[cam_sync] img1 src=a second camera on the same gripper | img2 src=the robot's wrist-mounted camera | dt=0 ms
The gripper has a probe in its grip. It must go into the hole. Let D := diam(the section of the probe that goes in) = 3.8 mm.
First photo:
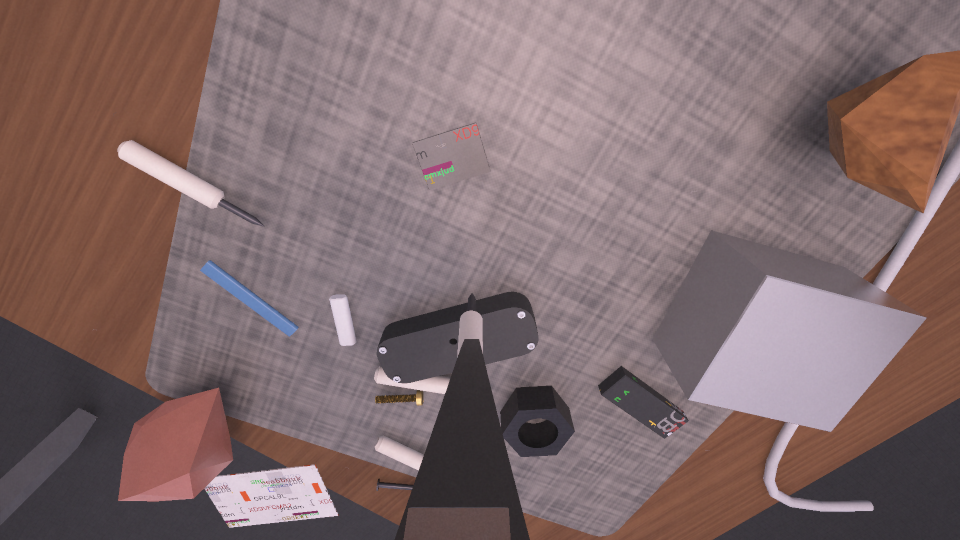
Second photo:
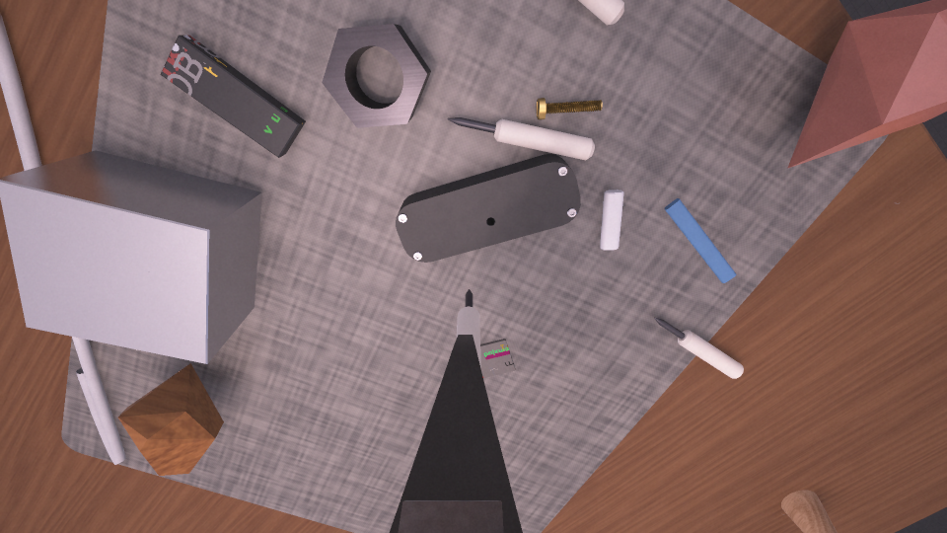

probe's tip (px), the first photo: [472, 293]
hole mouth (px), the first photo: [453, 341]
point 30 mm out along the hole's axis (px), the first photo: [450, 377]
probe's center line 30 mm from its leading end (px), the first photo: [471, 326]
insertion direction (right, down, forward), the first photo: [0.00, -0.45, 0.89]
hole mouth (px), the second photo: [490, 221]
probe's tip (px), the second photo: [469, 289]
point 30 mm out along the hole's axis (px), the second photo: [493, 246]
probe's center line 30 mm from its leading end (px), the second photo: [468, 322]
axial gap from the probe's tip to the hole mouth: 6.6 mm
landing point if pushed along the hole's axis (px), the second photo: [469, 283]
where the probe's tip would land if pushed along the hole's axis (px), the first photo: [472, 287]

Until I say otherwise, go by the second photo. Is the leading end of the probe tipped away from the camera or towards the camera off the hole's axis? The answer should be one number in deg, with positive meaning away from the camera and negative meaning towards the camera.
0

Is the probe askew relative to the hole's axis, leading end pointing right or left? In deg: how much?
0 degrees

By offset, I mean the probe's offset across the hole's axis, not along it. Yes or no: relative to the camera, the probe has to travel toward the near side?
Yes

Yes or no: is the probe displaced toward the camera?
No

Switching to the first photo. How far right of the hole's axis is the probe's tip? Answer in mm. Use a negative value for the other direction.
8.2

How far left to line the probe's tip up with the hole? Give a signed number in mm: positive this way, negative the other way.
8.2
